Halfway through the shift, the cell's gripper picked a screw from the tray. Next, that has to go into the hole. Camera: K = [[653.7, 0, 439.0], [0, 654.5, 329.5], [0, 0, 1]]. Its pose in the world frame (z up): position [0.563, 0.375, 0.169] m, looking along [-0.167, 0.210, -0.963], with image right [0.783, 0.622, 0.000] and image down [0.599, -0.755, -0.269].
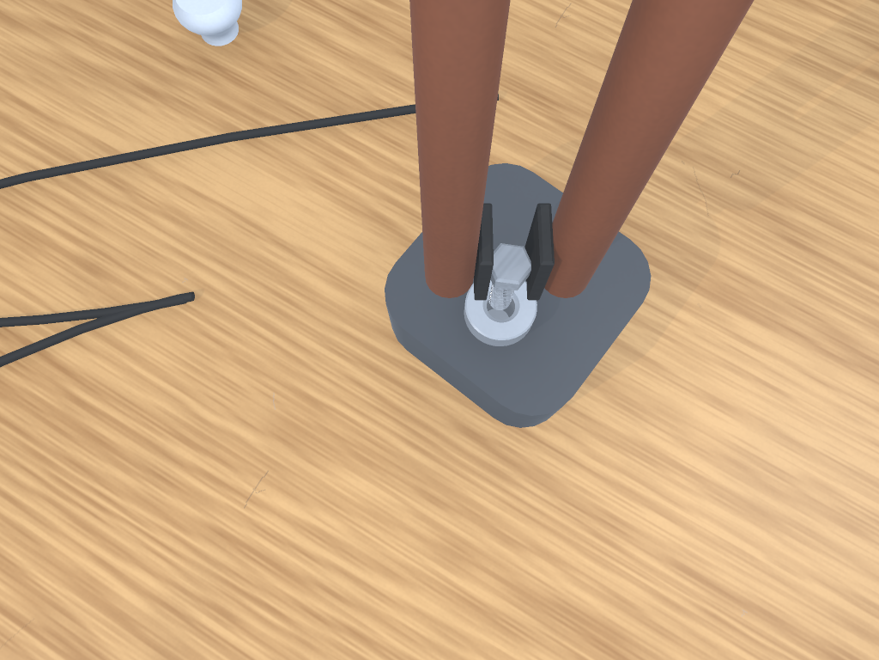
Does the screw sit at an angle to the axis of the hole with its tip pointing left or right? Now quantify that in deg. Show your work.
Tip at (499, 300)
20 mm back along its center line: (508, 267)
If it were straight, that would be at (508, 267)
The difference has a component of 0.0 px left
At about 5.22 px/mm, that's 0.0 / 5.22 = 0.0 mm
Its top leans asin(0.0 / 20) = 0° that way
So: 0°
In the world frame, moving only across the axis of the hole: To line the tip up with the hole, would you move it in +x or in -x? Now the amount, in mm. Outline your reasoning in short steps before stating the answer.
Move right ≈ 0.6 mm, along [0.93, 0.37, 0.00]
Move away from the camera ≈ 0.2 mm, along [-0.37, 0.93, 0.00]
x: 0.6 × 0.93 + 0.2 × -0.37 = 0.5 mm
So: +x, 0.5 mm
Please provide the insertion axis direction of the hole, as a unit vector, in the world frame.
[0.00, 0.00, -1.00]
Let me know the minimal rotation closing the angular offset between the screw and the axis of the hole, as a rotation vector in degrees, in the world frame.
[0, 0, 0]
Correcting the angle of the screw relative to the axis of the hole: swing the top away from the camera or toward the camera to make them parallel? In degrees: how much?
0°
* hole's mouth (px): (501, 304)
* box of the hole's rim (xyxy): [486, 291, 515, 318]
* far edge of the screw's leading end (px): (502, 290)
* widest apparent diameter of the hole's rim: 29 px
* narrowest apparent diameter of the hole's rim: 27 px
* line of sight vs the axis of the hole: 19°
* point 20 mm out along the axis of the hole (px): (510, 273)
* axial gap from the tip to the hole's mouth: 3.3 mm
